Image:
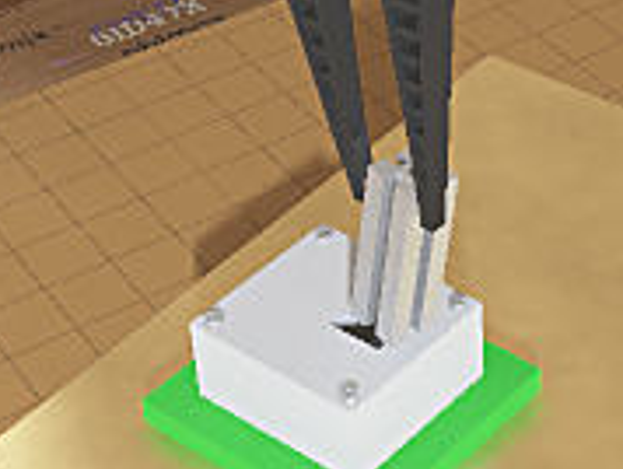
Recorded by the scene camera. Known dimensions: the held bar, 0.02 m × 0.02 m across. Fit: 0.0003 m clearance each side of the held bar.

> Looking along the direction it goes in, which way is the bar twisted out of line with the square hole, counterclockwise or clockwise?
It's twisted 8° clockwise out of line.
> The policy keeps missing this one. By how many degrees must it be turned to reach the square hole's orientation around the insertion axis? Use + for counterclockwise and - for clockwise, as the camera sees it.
8°
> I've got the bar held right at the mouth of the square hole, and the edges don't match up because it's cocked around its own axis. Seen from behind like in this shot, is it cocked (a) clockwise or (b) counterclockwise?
a
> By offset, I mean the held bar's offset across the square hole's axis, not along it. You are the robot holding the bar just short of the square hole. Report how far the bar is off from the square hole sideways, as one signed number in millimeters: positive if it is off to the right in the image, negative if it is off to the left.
+6.1 mm
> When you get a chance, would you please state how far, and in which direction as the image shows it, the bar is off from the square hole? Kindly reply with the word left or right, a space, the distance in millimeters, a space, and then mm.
right 6.1 mm
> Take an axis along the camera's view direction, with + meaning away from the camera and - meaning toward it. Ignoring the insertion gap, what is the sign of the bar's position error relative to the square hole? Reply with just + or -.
-
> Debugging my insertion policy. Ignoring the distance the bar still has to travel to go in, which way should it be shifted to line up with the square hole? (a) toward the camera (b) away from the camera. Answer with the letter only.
b
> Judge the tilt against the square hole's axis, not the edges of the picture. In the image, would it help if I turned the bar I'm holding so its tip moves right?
Yes
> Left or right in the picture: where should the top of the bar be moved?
Left
